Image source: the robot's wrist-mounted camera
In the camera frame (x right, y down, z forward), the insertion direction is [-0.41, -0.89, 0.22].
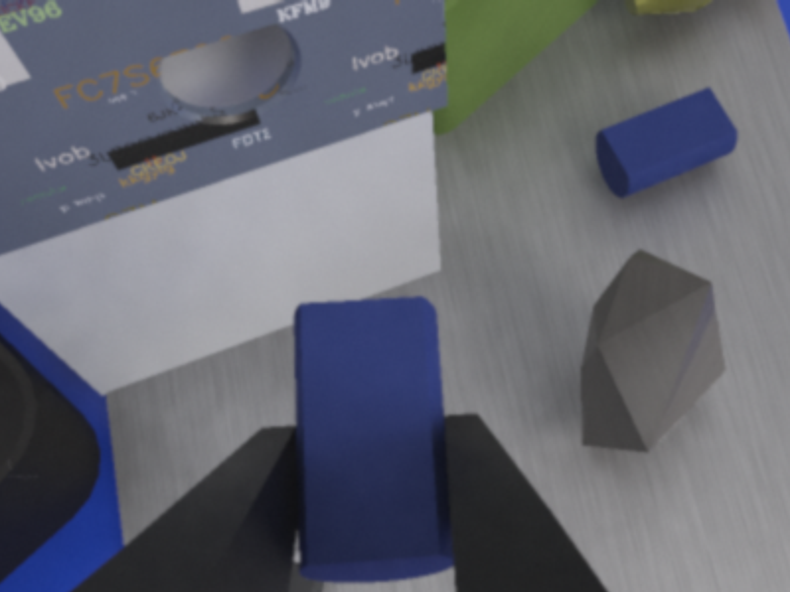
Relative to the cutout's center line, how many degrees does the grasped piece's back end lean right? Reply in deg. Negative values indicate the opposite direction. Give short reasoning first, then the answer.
Tip at (366, 318)
30 mm back along its center line: (375, 512)
If it were straight, that would be at (443, 497)
The difference has a component of 68.6 px left
At about 7.13 px/mm, that's 68.6 / 7.13 = 9.6 mm
Its back end leans asin(9.6 / 30) = 19° that way, so its tip points right
Answer: -19
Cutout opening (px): (231, 72)
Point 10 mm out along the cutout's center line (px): (252, 122)
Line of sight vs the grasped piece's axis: 64°

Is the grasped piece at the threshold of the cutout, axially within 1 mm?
No
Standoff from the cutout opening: 48.4 mm
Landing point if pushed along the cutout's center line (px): (256, 64)
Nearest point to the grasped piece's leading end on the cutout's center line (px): (339, 328)
